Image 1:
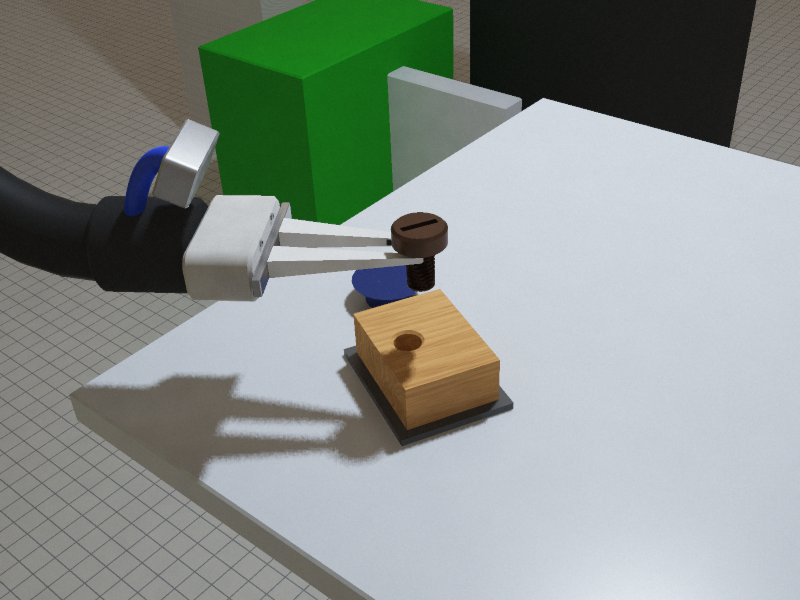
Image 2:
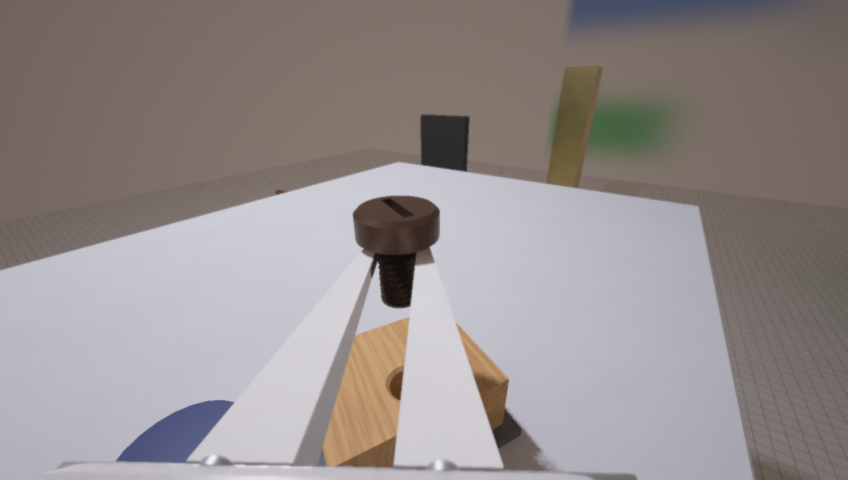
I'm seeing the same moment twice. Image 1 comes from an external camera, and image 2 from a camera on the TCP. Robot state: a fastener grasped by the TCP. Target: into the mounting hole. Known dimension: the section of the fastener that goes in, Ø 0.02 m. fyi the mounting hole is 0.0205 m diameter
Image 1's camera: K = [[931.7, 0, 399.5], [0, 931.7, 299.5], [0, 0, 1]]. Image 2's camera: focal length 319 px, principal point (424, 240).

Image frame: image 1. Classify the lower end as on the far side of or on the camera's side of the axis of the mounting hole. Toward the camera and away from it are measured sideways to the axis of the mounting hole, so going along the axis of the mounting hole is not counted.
Far side
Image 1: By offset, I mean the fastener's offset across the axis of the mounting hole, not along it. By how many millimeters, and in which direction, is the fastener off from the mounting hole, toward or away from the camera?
2.3 mm away from the camera
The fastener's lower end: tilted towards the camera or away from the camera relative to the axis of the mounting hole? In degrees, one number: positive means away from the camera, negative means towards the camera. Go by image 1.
0
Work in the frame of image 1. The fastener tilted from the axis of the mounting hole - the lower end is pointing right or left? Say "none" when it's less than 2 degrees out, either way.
none
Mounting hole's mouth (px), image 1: (407, 340)
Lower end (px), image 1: (421, 284)
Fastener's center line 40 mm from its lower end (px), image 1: (419, 234)
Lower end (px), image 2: (400, 297)
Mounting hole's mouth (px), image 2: (408, 382)
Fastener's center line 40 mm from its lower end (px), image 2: (397, 222)
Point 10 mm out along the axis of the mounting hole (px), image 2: (408, 368)
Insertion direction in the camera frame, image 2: [0.01, 0.90, 0.43]
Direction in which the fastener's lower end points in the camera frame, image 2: [0.01, 0.90, 0.43]
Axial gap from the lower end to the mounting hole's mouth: 46.9 mm
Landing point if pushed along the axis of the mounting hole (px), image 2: (403, 366)
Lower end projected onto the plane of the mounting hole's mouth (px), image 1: (422, 337)
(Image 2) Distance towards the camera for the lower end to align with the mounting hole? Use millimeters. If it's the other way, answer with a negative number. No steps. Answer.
11.1
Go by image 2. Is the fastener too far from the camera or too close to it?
Too far from the camera, by 11.1 mm.
